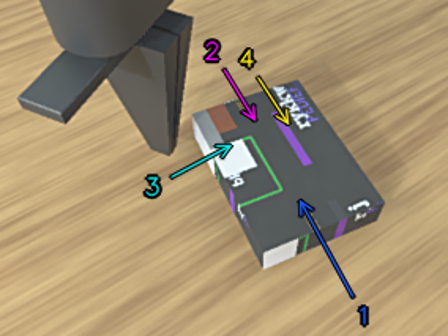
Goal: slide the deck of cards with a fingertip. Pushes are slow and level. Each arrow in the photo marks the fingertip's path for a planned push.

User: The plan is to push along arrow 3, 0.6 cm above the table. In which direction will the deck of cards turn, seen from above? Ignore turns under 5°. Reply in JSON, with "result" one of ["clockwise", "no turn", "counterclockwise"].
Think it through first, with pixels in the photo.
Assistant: The push goes from [171, 177] to [230, 145].
In the photo, it goes mostly right.
The center of mass is at [281, 166].
The push's line passes above the center of mass.
Pushing right, above the center of mass, turns it clockwise.
Answer: {"result": "clockwise"}
